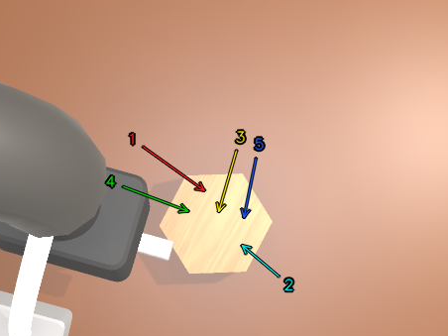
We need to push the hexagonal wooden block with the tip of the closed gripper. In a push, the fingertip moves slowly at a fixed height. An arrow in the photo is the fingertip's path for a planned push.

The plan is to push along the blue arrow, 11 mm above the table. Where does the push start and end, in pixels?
From [256, 158] to [243, 217]

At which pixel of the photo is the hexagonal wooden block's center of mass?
[216, 222]

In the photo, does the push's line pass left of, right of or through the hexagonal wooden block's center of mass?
Right of it

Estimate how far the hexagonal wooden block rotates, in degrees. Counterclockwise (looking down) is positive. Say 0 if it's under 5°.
-19
